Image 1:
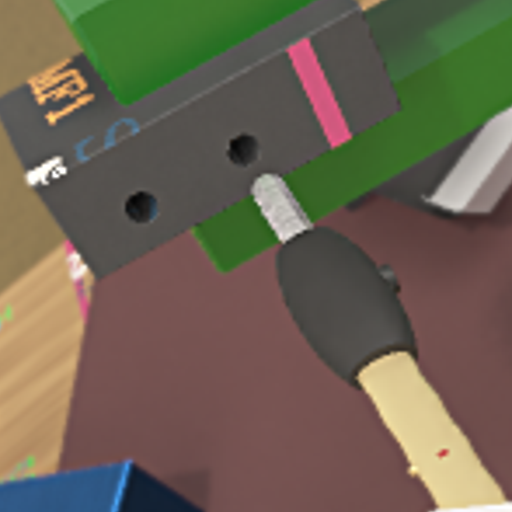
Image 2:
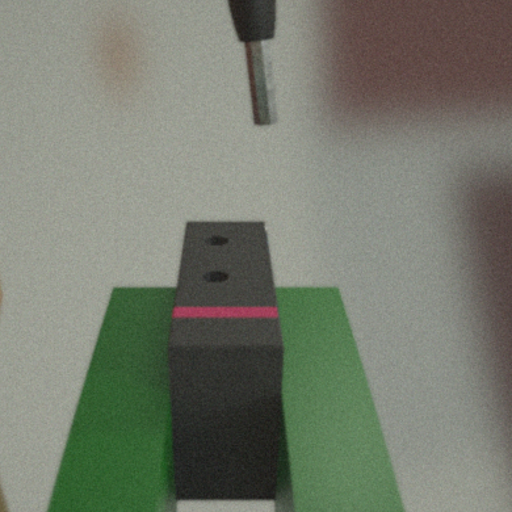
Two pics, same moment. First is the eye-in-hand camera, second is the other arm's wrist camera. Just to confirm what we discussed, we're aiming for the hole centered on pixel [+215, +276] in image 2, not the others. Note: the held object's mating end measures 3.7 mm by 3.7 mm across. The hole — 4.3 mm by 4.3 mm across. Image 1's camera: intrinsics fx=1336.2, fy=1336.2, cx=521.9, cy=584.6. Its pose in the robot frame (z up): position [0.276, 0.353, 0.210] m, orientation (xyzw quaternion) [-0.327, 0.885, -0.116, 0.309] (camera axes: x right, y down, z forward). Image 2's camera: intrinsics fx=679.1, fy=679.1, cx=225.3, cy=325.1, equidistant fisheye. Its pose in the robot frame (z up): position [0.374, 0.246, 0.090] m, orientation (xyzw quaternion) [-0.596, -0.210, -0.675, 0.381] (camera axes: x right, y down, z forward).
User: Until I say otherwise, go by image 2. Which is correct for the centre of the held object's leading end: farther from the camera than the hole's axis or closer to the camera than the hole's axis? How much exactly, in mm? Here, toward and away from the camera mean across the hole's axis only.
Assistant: Farther, 1.8 mm
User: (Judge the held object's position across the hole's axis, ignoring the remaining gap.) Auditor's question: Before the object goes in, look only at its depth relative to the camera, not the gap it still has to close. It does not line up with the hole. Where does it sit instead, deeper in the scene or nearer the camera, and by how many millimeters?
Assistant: Deeper in the scene, 1.8 mm
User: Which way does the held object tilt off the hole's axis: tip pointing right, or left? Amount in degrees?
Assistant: Right, 7°
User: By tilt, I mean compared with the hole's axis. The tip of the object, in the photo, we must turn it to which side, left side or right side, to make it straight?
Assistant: left
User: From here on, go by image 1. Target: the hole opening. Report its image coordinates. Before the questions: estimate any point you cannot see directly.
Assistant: [244, 151]
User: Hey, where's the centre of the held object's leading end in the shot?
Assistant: [267, 188]
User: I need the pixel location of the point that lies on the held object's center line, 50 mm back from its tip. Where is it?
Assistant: [449, 467]
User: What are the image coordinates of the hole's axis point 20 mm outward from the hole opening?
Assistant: [294, 216]
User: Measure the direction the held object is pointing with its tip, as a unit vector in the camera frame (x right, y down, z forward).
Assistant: [-0.45, -0.70, 0.56]
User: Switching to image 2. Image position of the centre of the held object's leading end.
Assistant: [266, 123]
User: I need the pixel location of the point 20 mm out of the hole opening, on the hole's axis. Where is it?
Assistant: [214, 156]
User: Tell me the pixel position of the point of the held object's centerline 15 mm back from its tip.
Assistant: [255, 25]
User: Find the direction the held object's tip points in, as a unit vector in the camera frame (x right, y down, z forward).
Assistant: [0.12, 0.88, 0.46]
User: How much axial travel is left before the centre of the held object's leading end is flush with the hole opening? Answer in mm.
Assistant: 24.8 mm
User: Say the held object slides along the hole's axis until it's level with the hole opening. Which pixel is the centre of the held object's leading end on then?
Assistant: [262, 271]
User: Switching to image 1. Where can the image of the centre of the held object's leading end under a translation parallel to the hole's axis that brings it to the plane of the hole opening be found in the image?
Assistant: [206, 106]
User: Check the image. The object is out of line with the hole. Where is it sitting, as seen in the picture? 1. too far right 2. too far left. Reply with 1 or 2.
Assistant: 2
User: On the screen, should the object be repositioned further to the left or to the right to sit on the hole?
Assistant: It should be repositioned further to the right.
